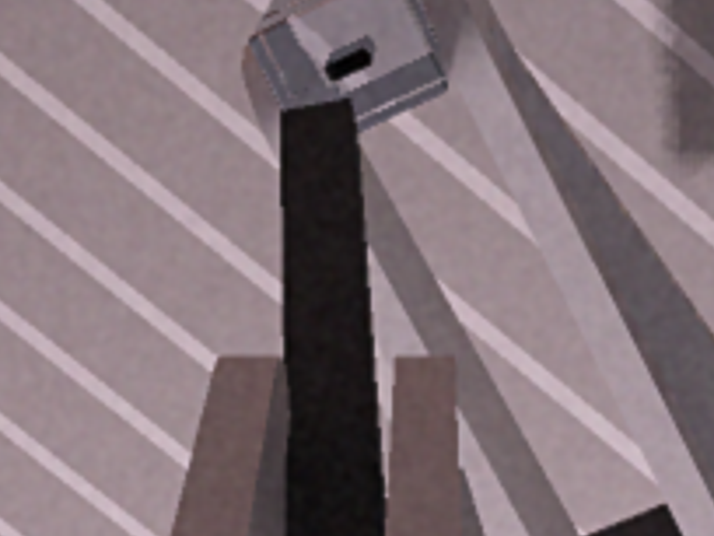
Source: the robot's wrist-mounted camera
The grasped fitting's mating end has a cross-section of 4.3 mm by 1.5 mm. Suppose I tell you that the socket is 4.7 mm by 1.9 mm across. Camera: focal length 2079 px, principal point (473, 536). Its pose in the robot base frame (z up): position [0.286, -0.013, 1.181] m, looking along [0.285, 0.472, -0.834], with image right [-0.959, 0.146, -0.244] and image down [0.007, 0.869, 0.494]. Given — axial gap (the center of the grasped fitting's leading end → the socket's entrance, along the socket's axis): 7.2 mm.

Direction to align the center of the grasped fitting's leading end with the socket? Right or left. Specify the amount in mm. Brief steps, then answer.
Tip at (318, 95), socket at (348, 65)
Gap along the axis ≈ 7.2 mm
Pushed straight in, it lands at (325, 76)
Its miss has a component of 23.1 px left
Scale that way ≈ 10.38 px/mm
Offset = 23.1 / 10.38 = 2.2 mm
Answer: Right, 2.2 mm
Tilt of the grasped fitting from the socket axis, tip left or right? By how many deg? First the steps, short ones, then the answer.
Tip at (318, 95)
50 mm back along its center line: (331, 405)
If it were straight, that would be at (246, 273)
The difference has a component of 76.7 px right
At about 13.65 px/mm, that's 76.7 / 13.65 = 5.6 mm
Its rear end leans asin(5.6 / 50) = 6° that way, so its tip points left
Answer: Left, 6°
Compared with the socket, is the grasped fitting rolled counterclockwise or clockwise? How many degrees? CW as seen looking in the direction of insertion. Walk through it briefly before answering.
Across its tip, its midline runs from (295, 99) to (340, 91)
Matched to the socket, that would run from (297, 105) to (338, 85)
So it's rolled about 16° clockwise
Answer: Clockwise, 16°
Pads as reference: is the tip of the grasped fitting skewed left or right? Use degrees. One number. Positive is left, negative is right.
4
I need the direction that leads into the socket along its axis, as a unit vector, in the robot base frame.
[0.22, 0.04, -0.97]
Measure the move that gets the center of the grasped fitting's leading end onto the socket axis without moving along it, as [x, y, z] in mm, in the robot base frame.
[-2.3, -0.8, -0.5]
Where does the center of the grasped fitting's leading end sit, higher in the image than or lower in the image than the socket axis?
Lower
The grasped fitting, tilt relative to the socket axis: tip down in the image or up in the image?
Up
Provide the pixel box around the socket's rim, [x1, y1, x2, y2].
[324, 48, 372, 82]
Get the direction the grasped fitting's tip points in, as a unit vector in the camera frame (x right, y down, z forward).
[-0.08, -0.63, 0.78]
